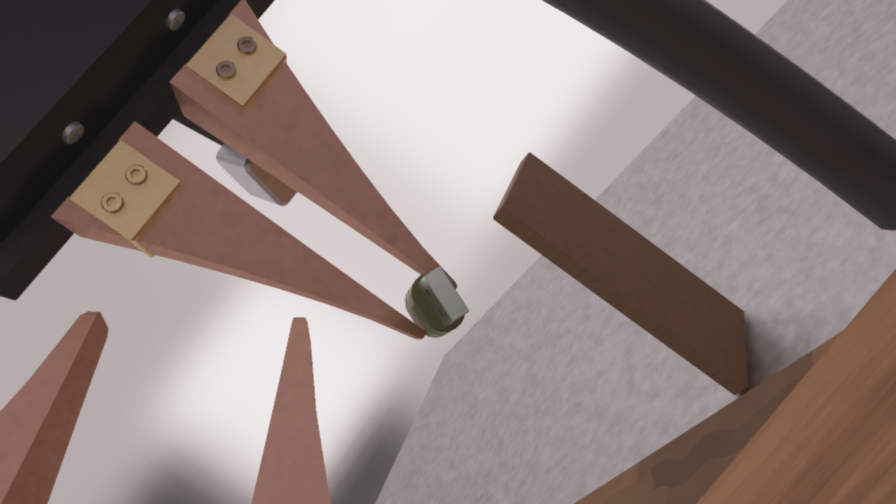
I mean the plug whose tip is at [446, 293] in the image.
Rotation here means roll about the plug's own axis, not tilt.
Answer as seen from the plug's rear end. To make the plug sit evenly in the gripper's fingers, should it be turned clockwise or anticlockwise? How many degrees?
Clockwise, 23°
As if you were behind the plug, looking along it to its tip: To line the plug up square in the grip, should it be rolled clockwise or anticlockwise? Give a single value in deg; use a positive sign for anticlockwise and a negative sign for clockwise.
-23
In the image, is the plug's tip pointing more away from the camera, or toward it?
Toward
